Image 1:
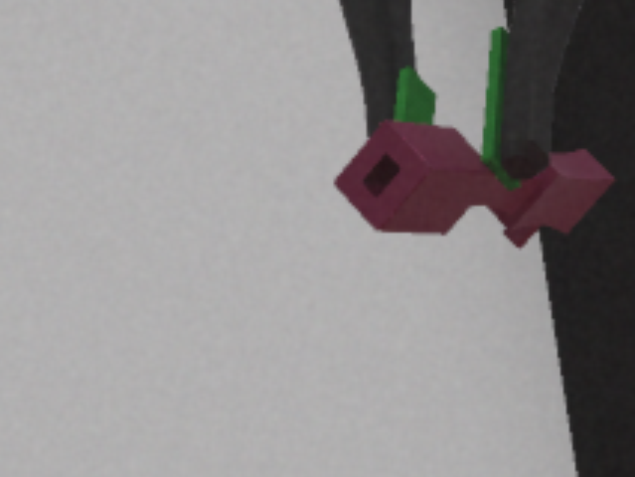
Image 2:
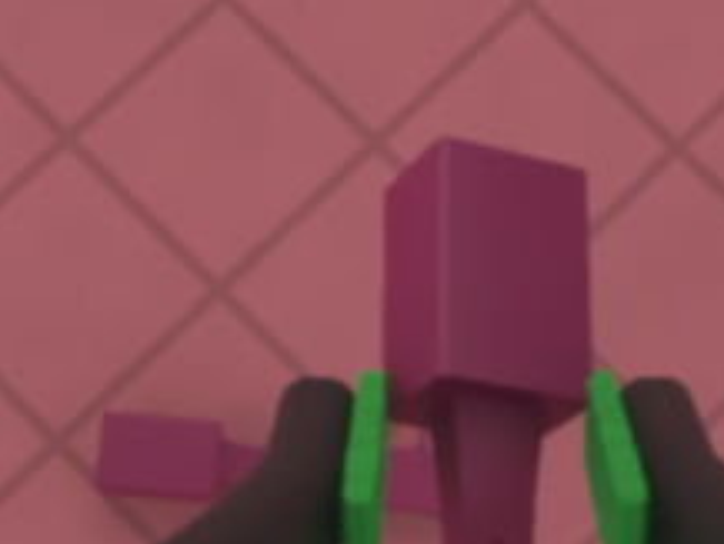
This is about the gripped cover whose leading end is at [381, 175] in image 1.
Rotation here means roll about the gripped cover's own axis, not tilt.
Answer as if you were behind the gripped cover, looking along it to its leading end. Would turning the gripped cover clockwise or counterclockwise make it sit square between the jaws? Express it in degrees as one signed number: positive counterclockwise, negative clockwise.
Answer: 27
